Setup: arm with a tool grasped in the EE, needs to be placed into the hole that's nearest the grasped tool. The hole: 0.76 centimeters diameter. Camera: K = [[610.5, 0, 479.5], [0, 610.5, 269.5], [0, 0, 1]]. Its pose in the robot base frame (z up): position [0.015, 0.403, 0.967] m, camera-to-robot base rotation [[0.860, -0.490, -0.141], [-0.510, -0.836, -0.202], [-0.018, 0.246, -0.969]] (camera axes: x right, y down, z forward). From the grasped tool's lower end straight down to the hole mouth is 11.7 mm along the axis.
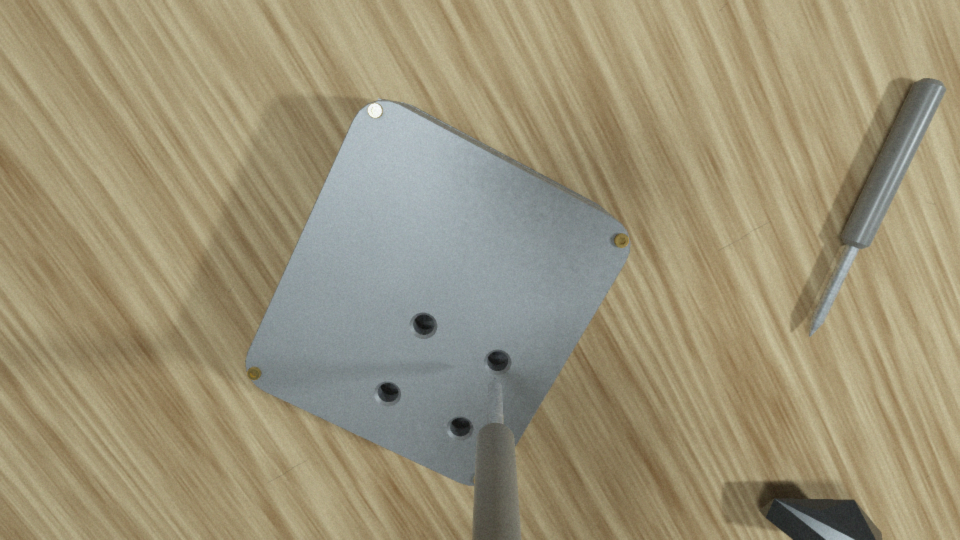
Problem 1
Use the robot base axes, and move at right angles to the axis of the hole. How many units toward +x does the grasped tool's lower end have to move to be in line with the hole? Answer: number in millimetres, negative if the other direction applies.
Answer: 1

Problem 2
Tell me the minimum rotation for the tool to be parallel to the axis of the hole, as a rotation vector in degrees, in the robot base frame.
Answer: [0, 0, 0]

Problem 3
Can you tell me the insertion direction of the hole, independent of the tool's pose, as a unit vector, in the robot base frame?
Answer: [0.00, 0.00, -1.00]

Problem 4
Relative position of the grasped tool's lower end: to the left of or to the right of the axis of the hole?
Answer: left

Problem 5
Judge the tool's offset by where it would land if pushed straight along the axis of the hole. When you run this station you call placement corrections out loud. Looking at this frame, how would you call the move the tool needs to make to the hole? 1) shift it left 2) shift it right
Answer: 2

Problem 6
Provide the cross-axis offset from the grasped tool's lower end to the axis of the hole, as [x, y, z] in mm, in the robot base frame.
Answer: [1.3, 0.1, 0.0]

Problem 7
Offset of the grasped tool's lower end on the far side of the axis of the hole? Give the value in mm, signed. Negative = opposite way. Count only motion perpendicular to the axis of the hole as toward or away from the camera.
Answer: 1

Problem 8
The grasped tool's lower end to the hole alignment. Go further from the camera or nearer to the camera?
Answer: nearer

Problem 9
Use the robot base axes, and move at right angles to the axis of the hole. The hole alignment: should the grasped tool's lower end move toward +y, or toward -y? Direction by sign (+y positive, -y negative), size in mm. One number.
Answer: 0

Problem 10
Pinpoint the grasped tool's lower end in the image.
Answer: [494, 378]

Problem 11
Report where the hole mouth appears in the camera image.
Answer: [497, 362]

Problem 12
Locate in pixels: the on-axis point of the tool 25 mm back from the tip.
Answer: [495, 413]

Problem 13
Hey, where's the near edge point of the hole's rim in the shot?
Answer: [497, 352]

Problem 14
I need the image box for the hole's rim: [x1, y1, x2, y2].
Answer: [486, 352, 508, 372]

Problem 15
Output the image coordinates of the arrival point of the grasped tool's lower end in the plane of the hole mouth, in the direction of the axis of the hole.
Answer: [494, 364]
